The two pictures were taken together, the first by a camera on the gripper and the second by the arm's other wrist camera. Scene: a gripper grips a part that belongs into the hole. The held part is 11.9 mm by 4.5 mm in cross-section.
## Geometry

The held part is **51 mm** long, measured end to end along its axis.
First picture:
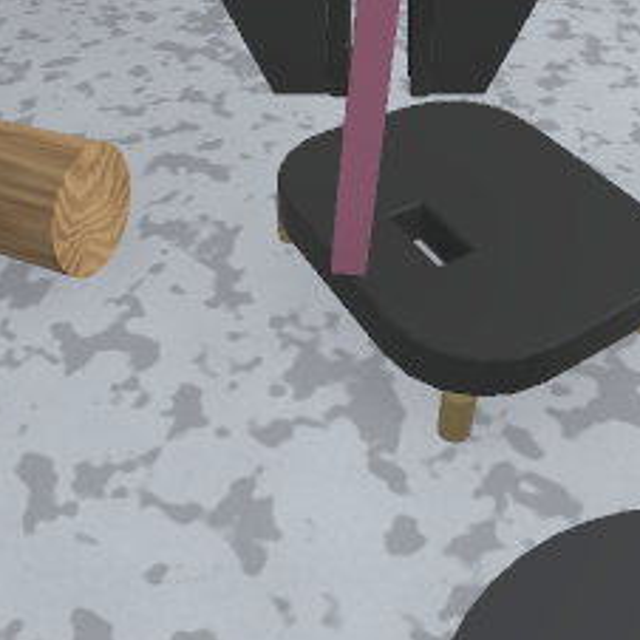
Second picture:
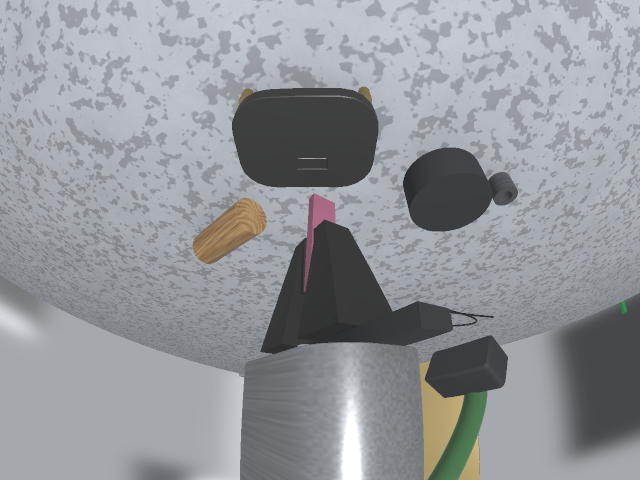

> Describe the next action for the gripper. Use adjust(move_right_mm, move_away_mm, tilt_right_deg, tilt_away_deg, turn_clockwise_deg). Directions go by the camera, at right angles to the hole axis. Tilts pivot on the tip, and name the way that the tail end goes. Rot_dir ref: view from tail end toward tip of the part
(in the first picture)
adjust(11.4, 13.5, -5, -4, -32)
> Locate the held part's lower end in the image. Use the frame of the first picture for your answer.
[349, 246]
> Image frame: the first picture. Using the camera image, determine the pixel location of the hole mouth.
[430, 231]
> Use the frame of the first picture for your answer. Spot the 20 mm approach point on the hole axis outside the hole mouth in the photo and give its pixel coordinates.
[438, 119]
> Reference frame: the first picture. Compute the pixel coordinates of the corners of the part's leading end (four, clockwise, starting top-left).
[334, 219], [366, 222], [365, 275], [330, 272]
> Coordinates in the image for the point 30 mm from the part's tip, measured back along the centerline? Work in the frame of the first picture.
[372, 37]
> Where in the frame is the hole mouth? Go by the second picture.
[311, 164]
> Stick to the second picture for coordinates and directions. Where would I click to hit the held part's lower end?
[322, 201]
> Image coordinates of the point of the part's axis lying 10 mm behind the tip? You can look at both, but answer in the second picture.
[321, 215]
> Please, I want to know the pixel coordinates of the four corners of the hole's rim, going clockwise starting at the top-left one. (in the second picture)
[296, 159], [326, 158], [326, 169], [297, 169]
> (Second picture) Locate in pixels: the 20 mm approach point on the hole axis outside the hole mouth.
[310, 195]
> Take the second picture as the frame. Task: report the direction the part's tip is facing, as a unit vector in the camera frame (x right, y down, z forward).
[0.01, -0.76, 0.65]
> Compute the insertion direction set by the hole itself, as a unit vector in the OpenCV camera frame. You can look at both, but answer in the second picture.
[0.01, -0.83, 0.56]
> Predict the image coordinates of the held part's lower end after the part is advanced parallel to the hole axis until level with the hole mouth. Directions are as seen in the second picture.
[322, 189]
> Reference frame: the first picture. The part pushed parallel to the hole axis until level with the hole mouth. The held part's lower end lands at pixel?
[349, 288]
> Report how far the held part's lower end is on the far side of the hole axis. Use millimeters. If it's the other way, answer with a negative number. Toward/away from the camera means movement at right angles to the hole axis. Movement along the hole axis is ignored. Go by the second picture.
17
